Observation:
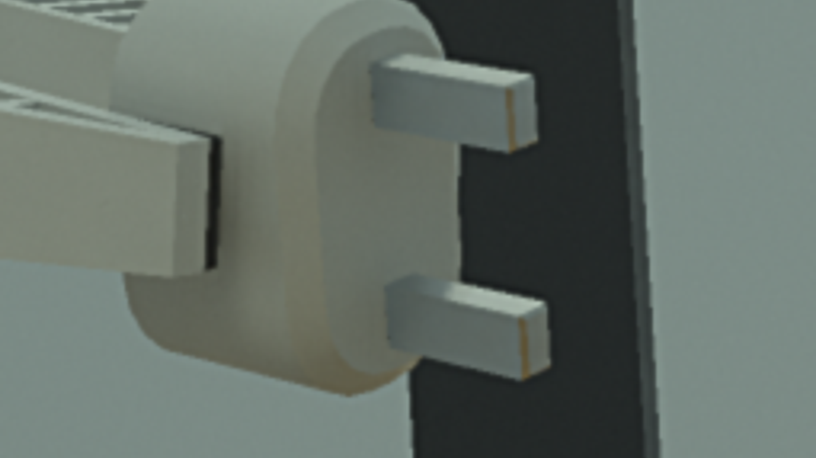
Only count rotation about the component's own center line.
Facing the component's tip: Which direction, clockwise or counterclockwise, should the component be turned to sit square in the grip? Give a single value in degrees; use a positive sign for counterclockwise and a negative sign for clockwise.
-9
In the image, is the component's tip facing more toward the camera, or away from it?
Toward
